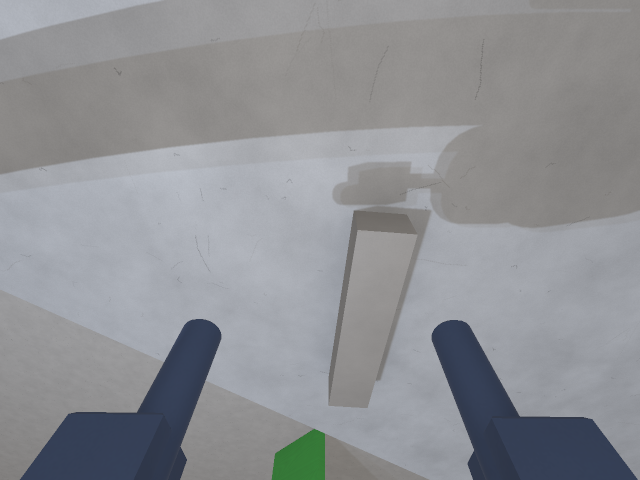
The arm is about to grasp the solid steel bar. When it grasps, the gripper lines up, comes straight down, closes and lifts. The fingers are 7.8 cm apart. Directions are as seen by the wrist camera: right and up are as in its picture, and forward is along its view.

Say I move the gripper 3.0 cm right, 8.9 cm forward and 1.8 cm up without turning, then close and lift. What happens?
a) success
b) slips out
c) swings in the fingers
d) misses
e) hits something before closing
c

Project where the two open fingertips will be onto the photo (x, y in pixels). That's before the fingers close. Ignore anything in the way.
[310, 263] and [425, 263]
